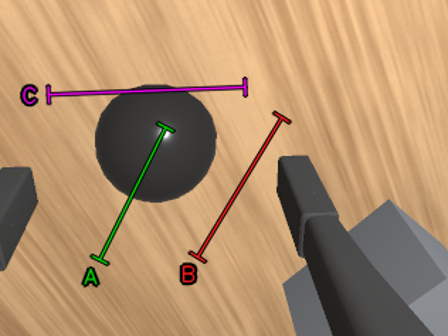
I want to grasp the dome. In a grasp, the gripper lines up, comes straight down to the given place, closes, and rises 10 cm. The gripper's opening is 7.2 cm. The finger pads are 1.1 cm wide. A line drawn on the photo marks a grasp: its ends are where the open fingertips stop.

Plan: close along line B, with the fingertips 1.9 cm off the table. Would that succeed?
No
